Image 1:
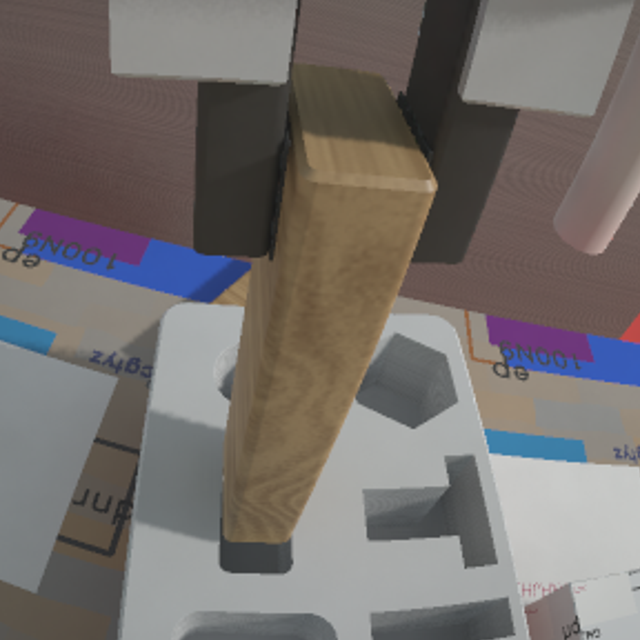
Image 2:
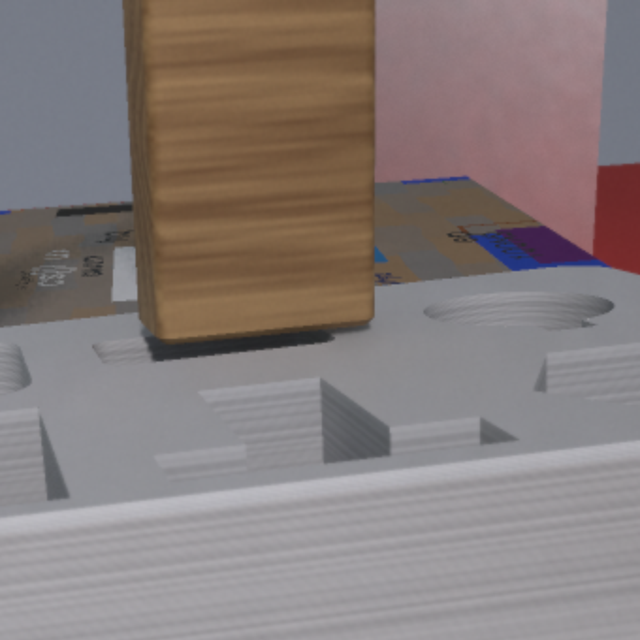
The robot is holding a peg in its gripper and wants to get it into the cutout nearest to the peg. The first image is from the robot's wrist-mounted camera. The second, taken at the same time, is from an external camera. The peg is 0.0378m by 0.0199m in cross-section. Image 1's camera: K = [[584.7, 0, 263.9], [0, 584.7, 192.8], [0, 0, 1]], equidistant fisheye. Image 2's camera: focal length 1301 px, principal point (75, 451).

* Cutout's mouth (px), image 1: (256, 514)
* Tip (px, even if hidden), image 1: (255, 489)
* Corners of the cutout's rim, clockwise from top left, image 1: (223, 457), (290, 460), (293, 574), (218, 572)
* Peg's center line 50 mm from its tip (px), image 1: (278, 404)
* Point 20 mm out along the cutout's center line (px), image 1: (262, 489)
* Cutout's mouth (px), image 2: (210, 342)
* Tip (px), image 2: (253, 324)
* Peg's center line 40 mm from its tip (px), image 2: (248, 86)
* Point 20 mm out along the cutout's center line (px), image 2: (203, 226)
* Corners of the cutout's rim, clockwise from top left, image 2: (89, 343), (304, 319), (340, 341), (105, 367)
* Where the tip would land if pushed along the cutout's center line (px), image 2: (254, 336)
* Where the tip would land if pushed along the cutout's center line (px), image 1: (254, 491)

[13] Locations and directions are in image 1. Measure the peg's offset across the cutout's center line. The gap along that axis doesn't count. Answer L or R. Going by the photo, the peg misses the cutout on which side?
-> L

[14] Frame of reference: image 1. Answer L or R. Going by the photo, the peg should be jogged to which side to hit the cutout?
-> R

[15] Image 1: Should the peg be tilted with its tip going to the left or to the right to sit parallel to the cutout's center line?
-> Right

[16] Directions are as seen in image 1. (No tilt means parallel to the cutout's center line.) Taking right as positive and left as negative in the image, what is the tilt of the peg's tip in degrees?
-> -2°

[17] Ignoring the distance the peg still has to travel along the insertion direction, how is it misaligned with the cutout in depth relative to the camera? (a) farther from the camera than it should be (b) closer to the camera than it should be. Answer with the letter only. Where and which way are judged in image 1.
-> a

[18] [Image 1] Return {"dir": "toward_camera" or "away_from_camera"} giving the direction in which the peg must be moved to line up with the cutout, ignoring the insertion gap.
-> {"dir": "toward_camera"}

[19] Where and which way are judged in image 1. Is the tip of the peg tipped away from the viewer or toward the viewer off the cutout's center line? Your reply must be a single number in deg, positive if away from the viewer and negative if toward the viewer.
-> -2

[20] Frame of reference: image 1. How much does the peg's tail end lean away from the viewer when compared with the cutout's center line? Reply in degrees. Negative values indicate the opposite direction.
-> 2

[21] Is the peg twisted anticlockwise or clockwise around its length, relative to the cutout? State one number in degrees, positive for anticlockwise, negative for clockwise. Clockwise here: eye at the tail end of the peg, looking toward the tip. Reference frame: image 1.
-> 2
